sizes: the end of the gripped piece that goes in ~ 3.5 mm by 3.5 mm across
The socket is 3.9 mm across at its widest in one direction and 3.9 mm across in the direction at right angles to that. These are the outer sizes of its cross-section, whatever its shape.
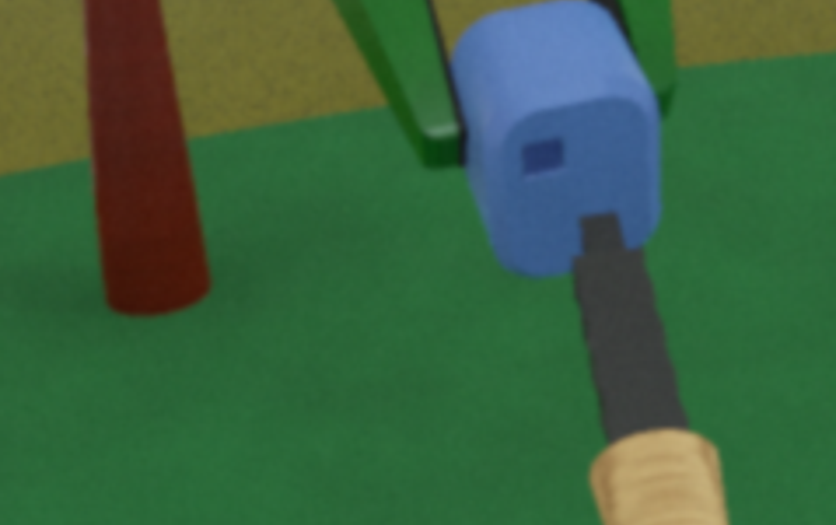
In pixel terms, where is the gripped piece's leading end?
(598, 227)
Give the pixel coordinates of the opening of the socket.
(543, 158)
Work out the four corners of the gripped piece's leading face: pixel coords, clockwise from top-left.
(578, 215), (617, 210), (618, 240), (580, 245)
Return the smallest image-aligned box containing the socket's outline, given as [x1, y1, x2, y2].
[522, 138, 564, 178]
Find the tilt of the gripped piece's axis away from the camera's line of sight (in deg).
39.4°
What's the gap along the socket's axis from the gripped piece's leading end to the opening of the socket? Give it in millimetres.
11.9 mm
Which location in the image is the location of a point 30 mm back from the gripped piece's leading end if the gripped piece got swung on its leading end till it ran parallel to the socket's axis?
(701, 460)
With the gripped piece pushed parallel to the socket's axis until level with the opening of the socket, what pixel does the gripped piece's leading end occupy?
(565, 153)
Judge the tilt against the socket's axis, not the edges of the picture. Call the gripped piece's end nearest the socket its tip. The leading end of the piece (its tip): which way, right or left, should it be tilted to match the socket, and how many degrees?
Left, 7.0°
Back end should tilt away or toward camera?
away
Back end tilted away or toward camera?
toward
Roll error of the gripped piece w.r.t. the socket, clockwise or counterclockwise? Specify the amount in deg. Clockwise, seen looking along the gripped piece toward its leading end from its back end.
Can't tell exactly from this view: somewhere between 19.0° clockwise and 11.0° counterclockwise. A closer look or another angle would help.
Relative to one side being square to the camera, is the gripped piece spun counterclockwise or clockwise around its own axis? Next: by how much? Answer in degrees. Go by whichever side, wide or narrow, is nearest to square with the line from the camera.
Can't tell exactly from this view: probably between 31.0° clockwise and 2.0° clockwise. I'd look again from closer, or from another side.
